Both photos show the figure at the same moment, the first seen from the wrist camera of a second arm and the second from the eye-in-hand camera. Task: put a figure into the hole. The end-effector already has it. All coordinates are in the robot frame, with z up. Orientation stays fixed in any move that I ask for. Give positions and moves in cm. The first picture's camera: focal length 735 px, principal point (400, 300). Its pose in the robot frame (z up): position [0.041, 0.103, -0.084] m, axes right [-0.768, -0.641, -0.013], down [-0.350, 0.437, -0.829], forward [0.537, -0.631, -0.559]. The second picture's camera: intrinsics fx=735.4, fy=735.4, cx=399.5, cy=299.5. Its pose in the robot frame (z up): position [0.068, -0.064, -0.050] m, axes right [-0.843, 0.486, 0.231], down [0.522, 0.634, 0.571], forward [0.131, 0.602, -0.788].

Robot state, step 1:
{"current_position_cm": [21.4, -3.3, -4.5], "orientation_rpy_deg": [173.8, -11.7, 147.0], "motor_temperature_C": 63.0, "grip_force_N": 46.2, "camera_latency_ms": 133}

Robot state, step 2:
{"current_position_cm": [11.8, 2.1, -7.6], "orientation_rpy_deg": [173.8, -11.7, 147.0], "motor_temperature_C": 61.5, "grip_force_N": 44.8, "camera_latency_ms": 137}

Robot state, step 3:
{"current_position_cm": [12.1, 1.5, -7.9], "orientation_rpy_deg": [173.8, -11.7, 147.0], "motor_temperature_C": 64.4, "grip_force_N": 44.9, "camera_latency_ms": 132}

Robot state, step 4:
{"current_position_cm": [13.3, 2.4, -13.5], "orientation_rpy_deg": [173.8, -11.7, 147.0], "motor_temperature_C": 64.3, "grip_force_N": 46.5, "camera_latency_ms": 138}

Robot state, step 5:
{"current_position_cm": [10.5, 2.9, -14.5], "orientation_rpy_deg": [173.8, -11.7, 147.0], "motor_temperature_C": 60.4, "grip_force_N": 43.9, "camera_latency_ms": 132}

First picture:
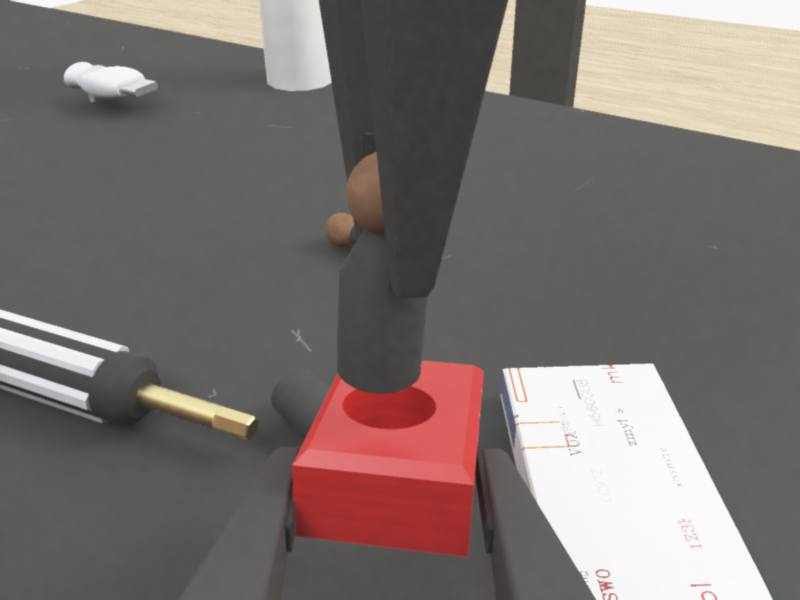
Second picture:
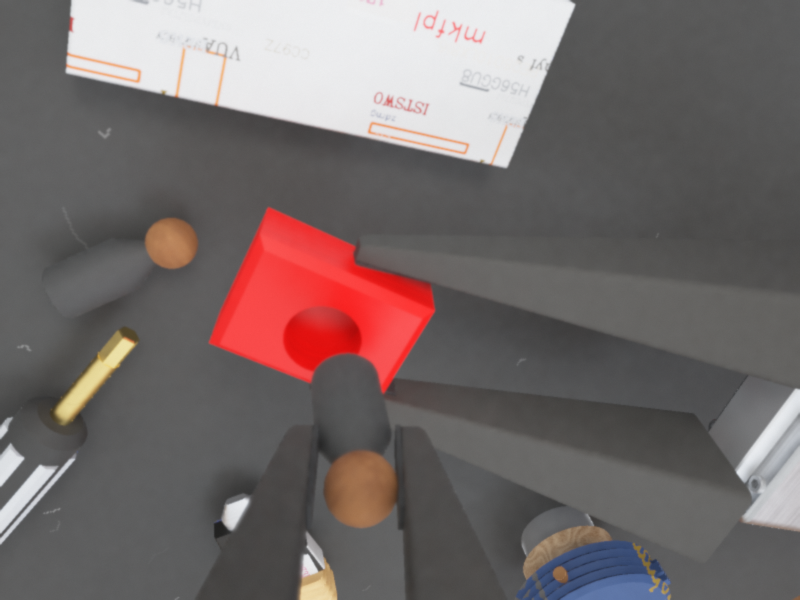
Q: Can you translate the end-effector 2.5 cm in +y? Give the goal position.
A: [10.5, 5.4, -14.5]

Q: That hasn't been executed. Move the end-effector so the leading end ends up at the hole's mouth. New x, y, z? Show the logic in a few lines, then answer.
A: Now at [10.5, 2.9, -14.5]
Move by [0.1, -0.4, -1.1]
x: 10.5 + 0.1 = 10.6
y: 2.9 - 0.4 = 2.5
z: -14.5 - 1.1 = -15.6
=> [10.6, 2.5, -15.6]
